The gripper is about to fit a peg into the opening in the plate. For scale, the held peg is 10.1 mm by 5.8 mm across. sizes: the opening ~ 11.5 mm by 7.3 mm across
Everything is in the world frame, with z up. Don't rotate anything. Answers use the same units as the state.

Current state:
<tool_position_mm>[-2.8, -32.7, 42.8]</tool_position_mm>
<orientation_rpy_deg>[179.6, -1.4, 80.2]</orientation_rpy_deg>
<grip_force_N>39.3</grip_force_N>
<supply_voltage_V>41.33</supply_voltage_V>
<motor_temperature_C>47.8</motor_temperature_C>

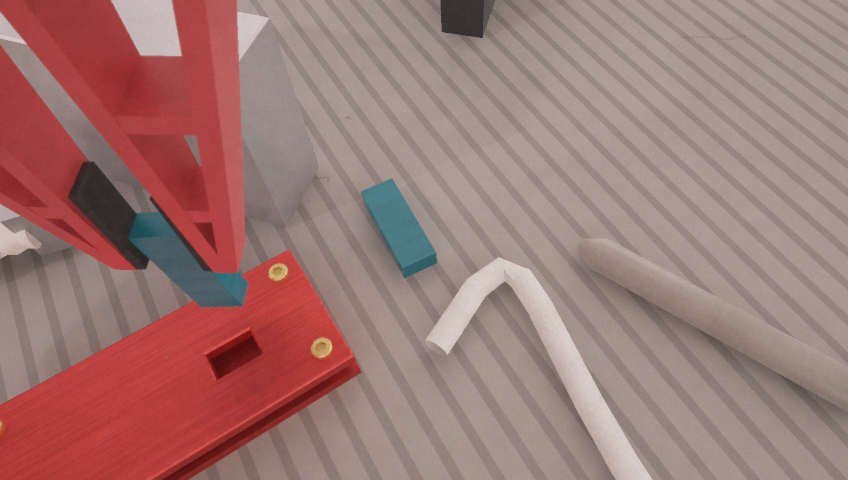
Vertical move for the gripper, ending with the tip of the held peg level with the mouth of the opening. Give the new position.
[-2.8, -32.7, 30.6]
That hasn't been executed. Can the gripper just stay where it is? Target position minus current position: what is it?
[0.0, 0.0, 0.0]
